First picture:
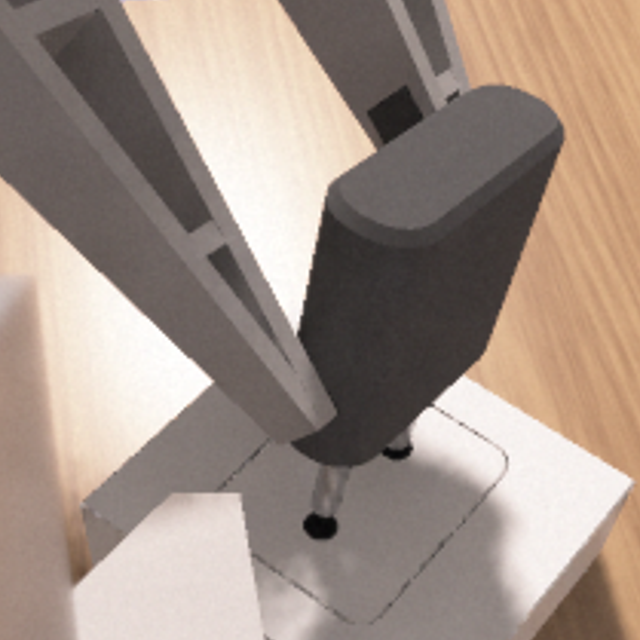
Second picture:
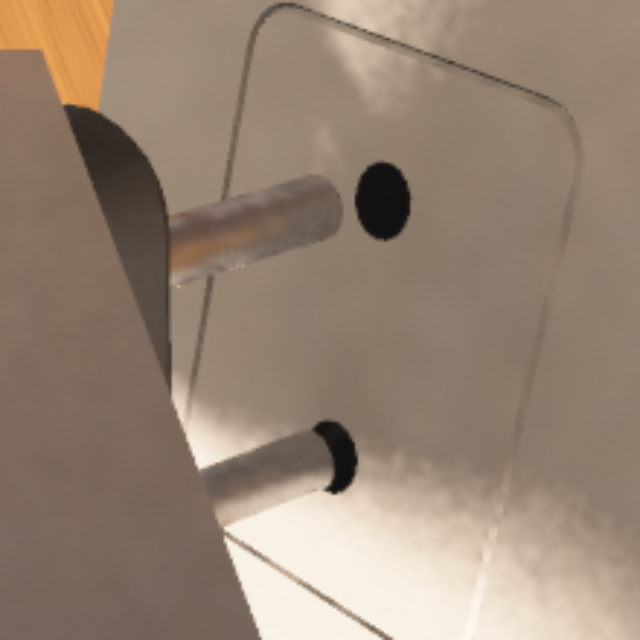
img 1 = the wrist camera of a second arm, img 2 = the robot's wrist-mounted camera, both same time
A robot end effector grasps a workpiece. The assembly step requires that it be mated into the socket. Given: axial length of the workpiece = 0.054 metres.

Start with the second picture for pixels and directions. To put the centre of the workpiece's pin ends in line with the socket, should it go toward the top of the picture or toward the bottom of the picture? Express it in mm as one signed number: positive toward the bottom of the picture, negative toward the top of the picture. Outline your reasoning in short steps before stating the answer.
Leading end at (322, 334), socket at (356, 332)
Gap along the axis ≈ 3.2 mm
Pushed straight in, it lands at (356, 330)
Its miss has a component of 1.7 px toward the top of the picture
Scale that way ≈ 14.39 px/mm
Offset = 1.7 / 14.39 = 0.1 mm
So: 0.1

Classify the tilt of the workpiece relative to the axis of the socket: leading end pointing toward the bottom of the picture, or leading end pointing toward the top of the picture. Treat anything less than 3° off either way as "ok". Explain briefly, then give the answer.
Leading end at (322, 334)
10 mm back along its center line: (208, 374)
If it were straight, that would be at (211, 348)
The difference has a component of 25.2 px toward the bottom of the picture
At about 15.17 px/mm, that's 25.2 / 15.17 = 1.7 mm
Its rear end leans asin(1.7 / 10) = 10° that way, so its leading end points toward the top of the picture
So: Up

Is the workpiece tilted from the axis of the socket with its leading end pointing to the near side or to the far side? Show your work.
Leading end at (322, 334)
10 mm back along its center line: (208, 374)
If it were straight, that would be at (211, 348)
The difference has a component of 8.3 px to the far side
At about 9.72 px/mm, that's 8.3 / 9.72 = 0.9 mm
Its rear end leans asin(0.9 / 10) = 5° that way, so its leading end points to the near side
So: Near side
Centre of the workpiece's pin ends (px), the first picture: (360, 473)
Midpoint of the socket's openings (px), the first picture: (359, 485)
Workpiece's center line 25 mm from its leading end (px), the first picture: (398, 344)
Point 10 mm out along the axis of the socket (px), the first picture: (364, 445)
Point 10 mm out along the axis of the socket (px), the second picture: (248, 345)
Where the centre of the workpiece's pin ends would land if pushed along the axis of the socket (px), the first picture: (358, 485)
